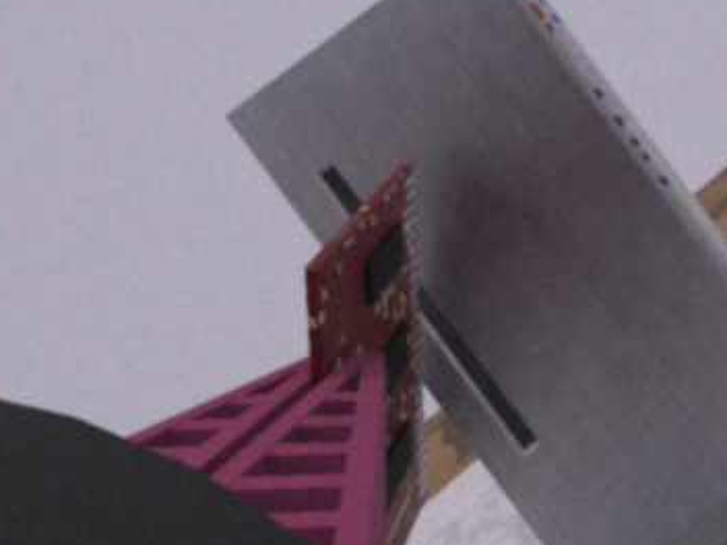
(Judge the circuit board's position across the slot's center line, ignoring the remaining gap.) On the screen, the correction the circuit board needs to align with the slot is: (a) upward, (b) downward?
(a) upward
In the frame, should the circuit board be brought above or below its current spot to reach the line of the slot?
Above
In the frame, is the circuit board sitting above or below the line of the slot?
Below
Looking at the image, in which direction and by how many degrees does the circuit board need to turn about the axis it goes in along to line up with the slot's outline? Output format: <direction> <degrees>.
counterclockwise 36
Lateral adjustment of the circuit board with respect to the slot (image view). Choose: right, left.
Right
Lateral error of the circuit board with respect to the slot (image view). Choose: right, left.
Left
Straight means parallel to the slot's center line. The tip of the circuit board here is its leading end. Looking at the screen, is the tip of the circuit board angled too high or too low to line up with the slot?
Too high
